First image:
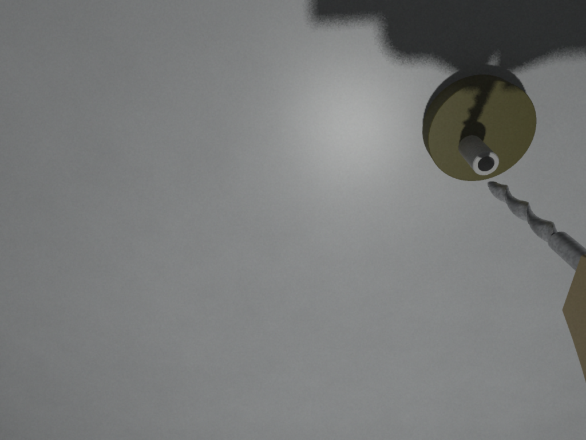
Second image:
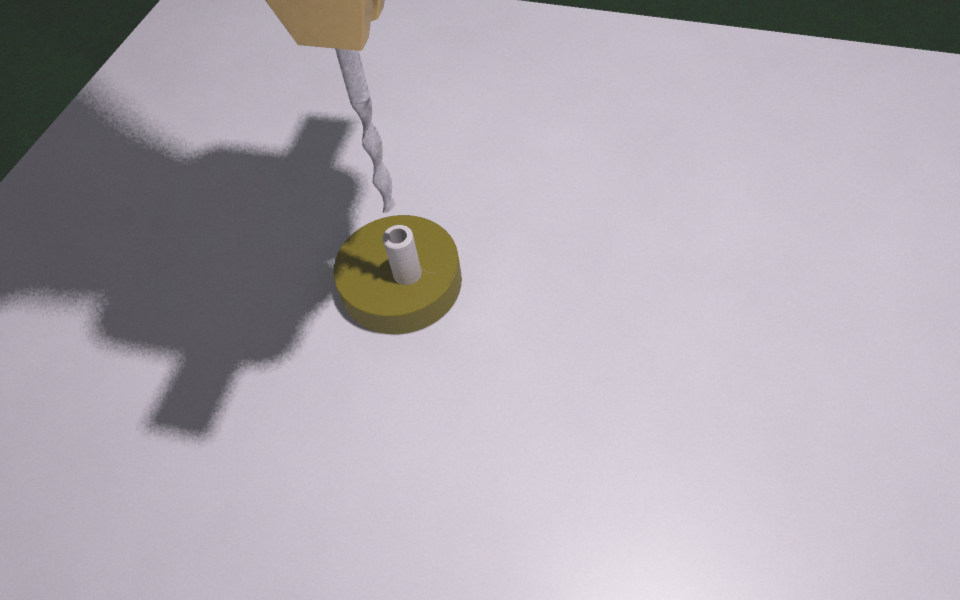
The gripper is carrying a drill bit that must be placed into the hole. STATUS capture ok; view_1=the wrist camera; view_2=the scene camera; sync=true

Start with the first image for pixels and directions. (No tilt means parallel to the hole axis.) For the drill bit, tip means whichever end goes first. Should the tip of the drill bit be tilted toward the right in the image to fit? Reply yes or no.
yes
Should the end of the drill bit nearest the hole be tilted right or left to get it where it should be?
right
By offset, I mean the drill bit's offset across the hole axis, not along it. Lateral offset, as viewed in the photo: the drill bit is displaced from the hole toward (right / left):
Left
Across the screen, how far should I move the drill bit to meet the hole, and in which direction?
2.7 mm to the right
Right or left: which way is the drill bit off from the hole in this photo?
It's off to the left.
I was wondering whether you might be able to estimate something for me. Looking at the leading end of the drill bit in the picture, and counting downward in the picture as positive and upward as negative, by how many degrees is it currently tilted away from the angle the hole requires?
+2°
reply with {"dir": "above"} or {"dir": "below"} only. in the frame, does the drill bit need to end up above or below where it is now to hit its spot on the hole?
{"dir": "above"}
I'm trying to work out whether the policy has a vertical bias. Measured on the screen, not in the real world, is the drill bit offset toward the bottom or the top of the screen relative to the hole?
Bottom
